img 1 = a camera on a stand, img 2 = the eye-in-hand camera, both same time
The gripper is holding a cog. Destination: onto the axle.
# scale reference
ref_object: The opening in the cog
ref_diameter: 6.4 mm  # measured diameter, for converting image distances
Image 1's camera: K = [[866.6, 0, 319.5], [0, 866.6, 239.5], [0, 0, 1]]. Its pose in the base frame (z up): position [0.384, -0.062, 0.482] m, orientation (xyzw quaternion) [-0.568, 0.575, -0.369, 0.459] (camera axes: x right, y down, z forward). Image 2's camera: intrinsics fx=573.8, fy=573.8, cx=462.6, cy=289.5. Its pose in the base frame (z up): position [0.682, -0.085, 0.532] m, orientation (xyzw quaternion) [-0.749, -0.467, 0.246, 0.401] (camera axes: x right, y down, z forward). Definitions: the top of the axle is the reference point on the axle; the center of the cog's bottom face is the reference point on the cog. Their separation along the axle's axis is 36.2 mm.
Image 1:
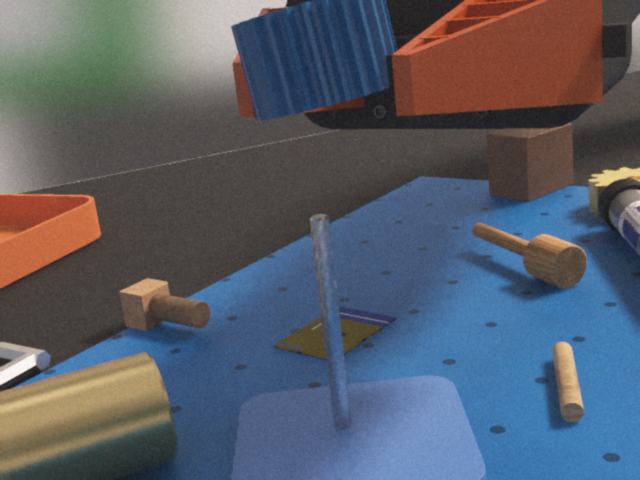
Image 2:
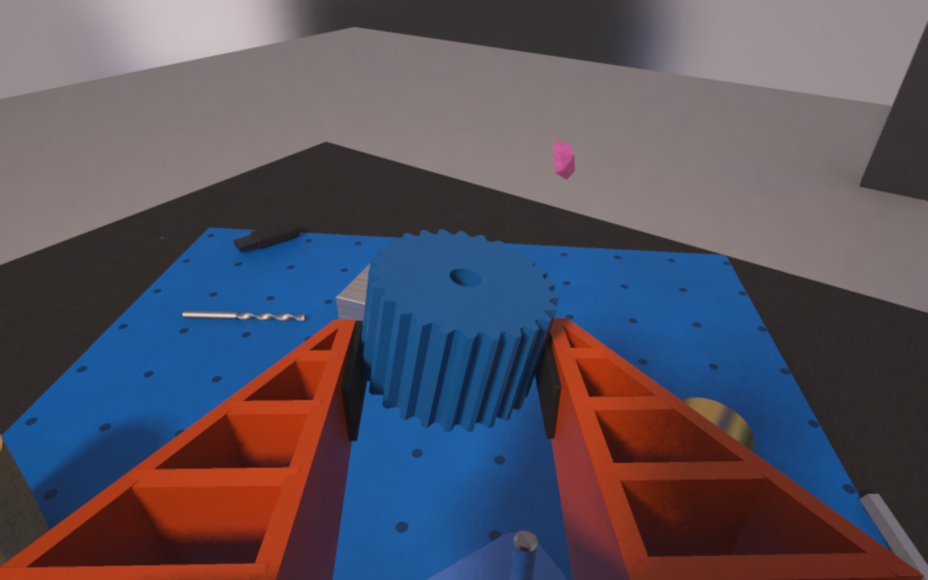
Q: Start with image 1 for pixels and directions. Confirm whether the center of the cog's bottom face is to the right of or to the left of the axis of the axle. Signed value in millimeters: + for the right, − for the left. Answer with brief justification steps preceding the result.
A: Bottom at (330, 100), axle at (319, 216)
Gap along the axis ≈ 36.2 mm
Pushed straight on, it lands at (345, 240)
Its miss has a component of 23.3 px to the right
Scale that way ≈ 3.68 px/mm
Offset = 23.3 / 3.68 = 6.3 mm
So: 6.3
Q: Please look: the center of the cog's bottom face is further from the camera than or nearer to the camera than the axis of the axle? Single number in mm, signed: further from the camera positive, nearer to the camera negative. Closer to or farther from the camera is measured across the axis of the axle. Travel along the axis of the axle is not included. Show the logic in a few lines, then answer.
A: Image 1: bottom at (330, 100), axle at (319, 216)
Image 2: bottom at (445, 365), axle at (525, 539)
Let g be the gap along the axis, d the offset away from image 1's camera, and s the offset to the right in image 1
s ≈ 6.3 mm
In image 1 it looks 27.8 mm out along the axis: 0.96 g + 0.28 d = 27.8
In image 2 it looks 31.4 mm out along the axis: 0.55 g - 0.62 d - 0.56 s = 31.4
Solving: g = 36.1 mm, d = -24.3 mm
So: -24.3
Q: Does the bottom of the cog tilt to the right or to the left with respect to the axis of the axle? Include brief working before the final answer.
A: Bottom at (330, 100)
20 mm back along its center line: (309, 19)
If it were straight, that would be at (321, 16)
The difference has a component of 12.4 px to the left
At about 4.18 px/mm, that's 12.4 / 4.18 = 3.0 mm
Its back end leans asin(3.0 / 20) = 9° that way, so its bottom points to the right
So: Right
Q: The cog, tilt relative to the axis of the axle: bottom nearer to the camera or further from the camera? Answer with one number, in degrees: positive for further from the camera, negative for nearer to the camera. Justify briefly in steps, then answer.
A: If it were straight, the cog would be seen about 81° from end-on
It's seen about 87° from end-on
Its back end leans 87 - 81 = 6° further from the camera, so its bottom points nearer to the camera
So: -6
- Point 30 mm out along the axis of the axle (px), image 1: (307, 111)
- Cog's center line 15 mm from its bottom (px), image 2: (458, 310)
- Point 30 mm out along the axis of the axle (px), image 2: (536, 449)
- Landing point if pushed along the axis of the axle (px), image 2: (447, 474)
